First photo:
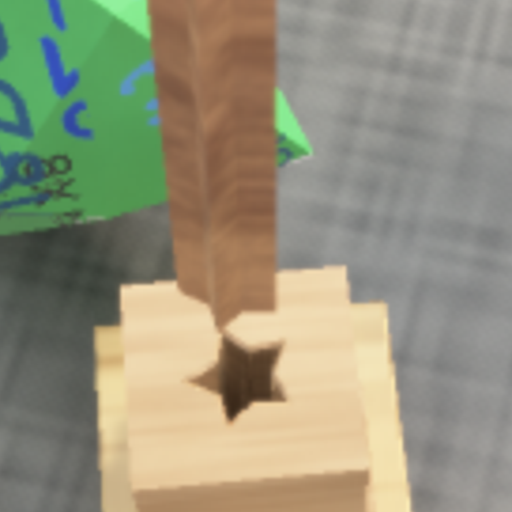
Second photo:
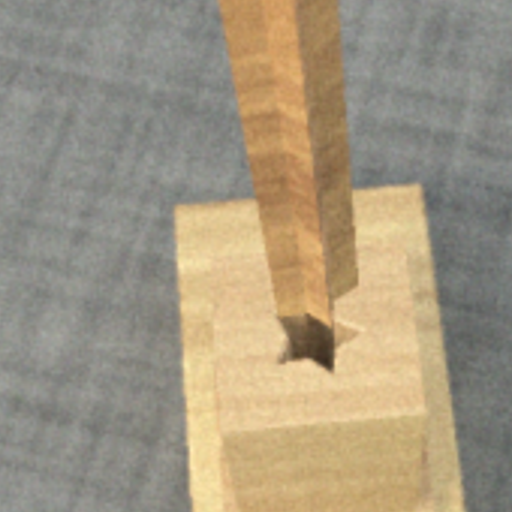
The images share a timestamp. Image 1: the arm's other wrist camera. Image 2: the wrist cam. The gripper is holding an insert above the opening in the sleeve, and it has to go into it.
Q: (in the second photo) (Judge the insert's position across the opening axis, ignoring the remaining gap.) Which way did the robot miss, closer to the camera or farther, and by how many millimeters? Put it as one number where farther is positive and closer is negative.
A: -1.7 mm

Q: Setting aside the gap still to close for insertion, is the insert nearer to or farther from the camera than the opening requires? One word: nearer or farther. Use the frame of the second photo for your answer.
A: nearer

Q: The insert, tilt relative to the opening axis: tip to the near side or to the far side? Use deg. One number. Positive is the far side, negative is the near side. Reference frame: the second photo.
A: 0

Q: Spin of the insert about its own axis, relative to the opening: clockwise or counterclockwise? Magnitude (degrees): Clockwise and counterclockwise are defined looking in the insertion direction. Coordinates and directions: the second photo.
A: 0°

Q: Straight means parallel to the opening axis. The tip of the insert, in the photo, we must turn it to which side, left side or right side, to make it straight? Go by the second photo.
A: left

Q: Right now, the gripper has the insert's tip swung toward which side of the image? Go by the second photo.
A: Right

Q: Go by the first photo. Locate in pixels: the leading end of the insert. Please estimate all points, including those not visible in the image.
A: (231, 290)

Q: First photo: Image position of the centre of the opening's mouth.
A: (241, 375)

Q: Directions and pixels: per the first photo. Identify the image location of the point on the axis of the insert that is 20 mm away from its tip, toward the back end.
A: (223, 131)

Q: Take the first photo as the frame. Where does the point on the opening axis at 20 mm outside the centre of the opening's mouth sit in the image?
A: (225, 243)

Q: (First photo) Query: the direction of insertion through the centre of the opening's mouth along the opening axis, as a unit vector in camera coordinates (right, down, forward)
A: [0.02, 0.37, 0.93]

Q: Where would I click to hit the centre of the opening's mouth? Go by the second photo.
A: (314, 333)

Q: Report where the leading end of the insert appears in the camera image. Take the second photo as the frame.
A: (313, 292)

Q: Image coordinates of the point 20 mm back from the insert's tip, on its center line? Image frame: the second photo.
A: (294, 151)

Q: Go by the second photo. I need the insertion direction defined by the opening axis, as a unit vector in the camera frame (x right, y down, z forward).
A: [0.01, 0.35, 0.94]

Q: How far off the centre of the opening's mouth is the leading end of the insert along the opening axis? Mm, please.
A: 10.7 mm

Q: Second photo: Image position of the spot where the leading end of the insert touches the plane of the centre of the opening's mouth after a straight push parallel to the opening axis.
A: (317, 349)

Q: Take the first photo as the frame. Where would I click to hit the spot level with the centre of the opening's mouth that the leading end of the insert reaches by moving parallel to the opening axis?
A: (238, 357)
